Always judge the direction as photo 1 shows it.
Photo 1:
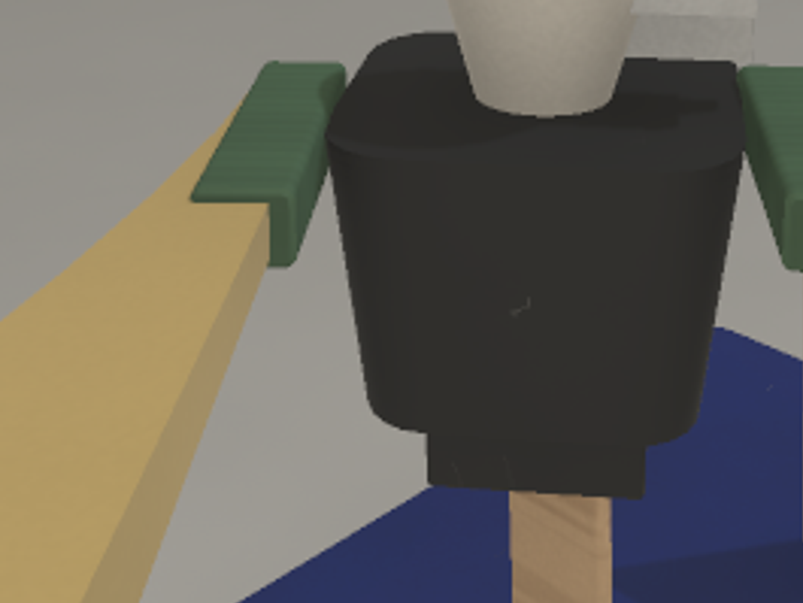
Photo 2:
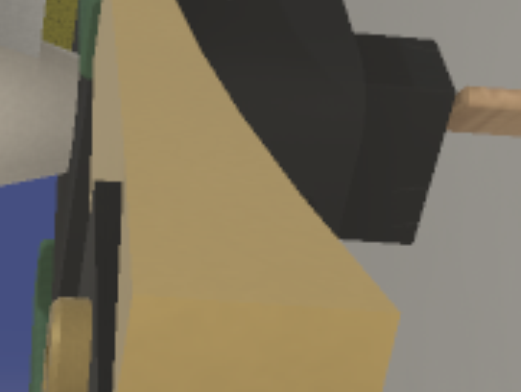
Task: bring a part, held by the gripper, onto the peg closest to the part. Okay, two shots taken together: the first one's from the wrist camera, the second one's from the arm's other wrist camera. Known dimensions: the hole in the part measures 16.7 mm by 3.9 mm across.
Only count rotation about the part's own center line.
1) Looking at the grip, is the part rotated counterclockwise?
No
